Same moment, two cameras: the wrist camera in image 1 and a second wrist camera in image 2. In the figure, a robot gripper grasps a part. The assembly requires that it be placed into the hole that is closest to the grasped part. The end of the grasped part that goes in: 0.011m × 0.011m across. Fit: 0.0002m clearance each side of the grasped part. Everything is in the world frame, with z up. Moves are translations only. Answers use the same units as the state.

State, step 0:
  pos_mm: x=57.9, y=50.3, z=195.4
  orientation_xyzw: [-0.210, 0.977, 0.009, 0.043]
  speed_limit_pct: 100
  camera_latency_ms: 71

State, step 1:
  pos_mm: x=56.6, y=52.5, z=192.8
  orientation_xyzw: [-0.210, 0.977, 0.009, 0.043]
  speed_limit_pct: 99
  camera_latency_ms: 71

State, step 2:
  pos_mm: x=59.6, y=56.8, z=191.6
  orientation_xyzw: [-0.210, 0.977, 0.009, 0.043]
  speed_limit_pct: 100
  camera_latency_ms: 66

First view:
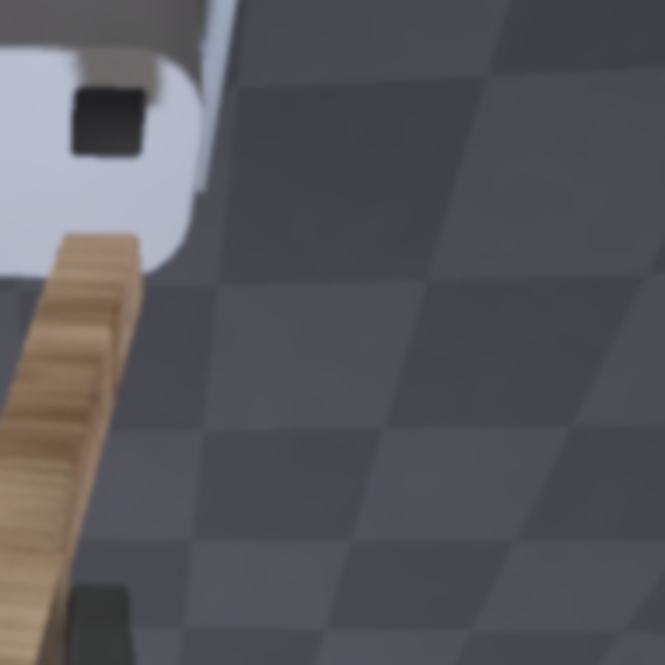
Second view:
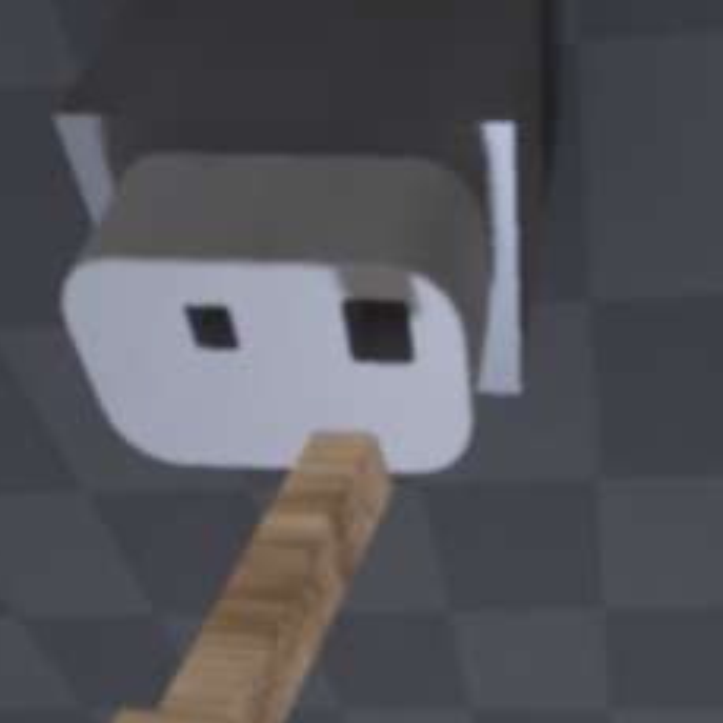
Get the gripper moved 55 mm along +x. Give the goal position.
x=114.6, y=56.8, z=191.6

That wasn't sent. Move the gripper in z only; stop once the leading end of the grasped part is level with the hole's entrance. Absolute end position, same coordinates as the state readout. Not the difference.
x=59.6, y=56.8, z=163.4

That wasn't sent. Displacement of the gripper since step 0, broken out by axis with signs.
x=1.7, y=6.5, z=-3.8
